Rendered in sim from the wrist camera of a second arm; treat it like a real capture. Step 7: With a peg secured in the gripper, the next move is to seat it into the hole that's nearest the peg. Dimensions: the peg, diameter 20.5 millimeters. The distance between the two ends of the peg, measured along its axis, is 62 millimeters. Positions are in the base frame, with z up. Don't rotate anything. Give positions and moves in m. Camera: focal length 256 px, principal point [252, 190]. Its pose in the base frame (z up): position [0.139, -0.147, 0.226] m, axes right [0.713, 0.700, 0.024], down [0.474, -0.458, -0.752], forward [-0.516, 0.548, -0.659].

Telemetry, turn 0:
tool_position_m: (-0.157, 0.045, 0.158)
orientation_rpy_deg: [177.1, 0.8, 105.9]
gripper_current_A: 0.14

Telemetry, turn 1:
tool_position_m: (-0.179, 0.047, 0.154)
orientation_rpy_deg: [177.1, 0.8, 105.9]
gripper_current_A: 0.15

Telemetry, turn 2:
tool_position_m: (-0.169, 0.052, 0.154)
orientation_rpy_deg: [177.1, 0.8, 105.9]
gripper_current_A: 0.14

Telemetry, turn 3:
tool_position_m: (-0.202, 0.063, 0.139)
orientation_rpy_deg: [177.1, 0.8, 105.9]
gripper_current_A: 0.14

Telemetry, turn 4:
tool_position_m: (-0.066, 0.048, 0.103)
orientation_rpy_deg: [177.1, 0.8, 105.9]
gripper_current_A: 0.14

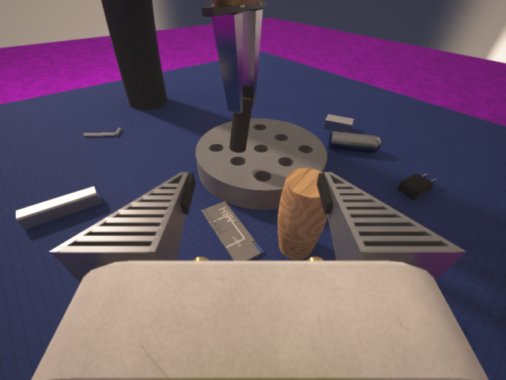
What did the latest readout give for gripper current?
0.14 A
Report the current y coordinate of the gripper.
0.048
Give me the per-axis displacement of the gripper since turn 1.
(0.113, 0.001, -0.051)
